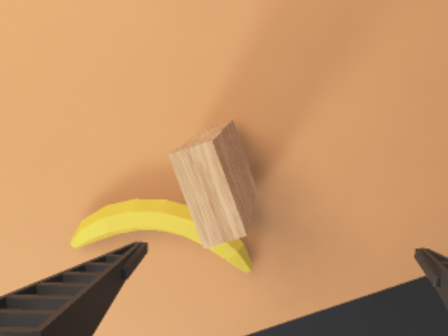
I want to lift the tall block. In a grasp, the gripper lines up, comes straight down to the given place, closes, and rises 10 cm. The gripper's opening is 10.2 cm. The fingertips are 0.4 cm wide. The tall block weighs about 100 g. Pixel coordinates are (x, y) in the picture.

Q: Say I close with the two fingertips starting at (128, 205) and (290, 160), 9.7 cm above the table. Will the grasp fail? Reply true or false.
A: false
